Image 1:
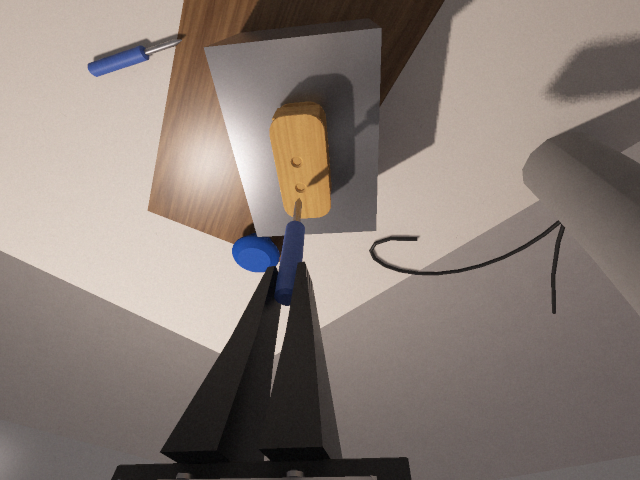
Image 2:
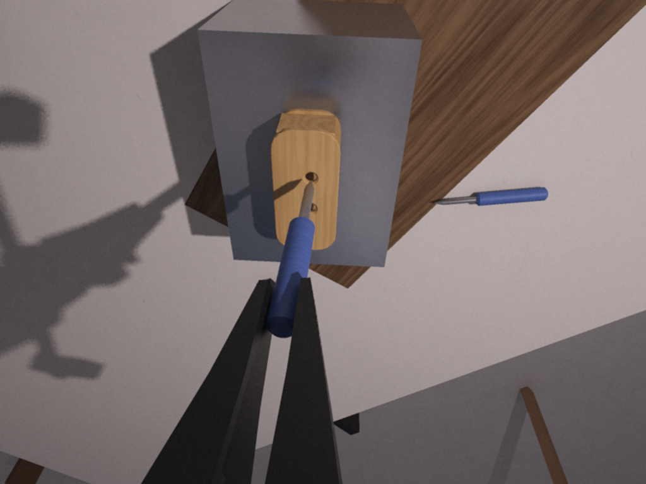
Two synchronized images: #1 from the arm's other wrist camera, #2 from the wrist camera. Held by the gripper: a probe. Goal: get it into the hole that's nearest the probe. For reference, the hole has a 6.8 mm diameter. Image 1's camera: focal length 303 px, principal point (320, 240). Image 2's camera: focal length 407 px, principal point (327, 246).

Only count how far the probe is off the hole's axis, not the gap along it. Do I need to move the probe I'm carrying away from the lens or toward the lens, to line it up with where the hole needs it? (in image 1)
I need to move it toward the lens.
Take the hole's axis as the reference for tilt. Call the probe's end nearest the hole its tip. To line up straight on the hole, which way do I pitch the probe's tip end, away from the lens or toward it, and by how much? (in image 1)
Toward the lens, 2°
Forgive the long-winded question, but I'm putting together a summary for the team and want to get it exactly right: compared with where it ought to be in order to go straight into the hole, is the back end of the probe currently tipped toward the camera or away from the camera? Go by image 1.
Toward
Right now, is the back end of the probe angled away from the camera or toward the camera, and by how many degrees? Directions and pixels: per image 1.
Toward the camera, 2 degrees
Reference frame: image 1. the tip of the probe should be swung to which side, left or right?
right
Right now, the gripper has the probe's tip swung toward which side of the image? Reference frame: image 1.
Left
